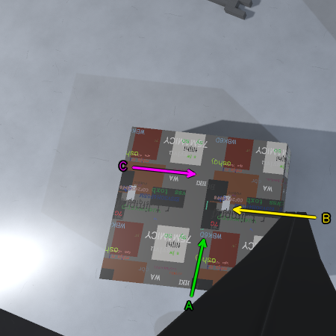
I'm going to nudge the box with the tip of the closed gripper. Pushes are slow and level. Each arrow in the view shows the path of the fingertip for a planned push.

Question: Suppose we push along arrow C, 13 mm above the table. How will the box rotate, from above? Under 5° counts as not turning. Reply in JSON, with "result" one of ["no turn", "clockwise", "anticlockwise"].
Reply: {"result": "clockwise"}
